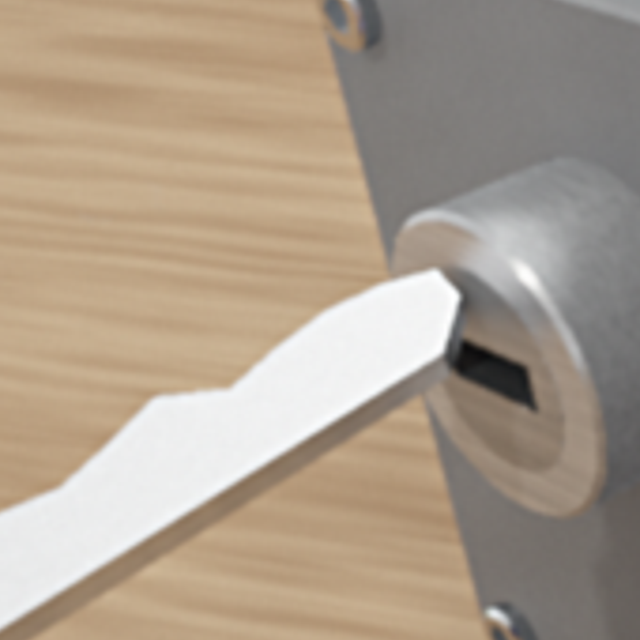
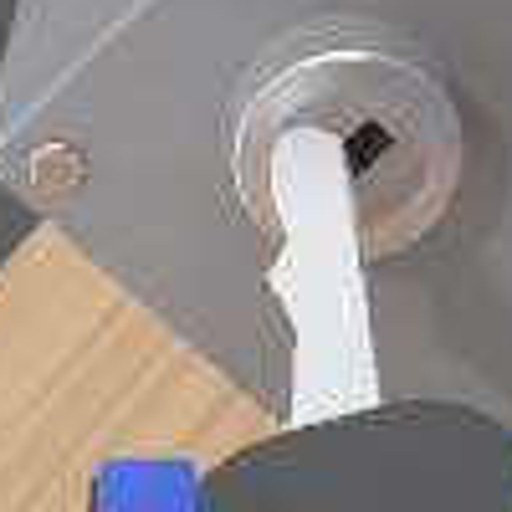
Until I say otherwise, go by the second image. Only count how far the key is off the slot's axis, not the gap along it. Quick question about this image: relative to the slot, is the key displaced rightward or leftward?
It's displaced leftward.
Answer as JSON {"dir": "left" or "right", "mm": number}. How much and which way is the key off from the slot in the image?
{"dir": "left", "mm": 4.1}
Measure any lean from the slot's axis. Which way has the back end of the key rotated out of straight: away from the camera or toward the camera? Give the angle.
Away from the camera, 17°
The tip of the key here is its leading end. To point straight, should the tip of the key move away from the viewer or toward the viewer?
away
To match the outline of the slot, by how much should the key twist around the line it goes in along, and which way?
Anticlockwise, 24°.
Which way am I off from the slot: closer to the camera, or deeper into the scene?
Closer to the camera.
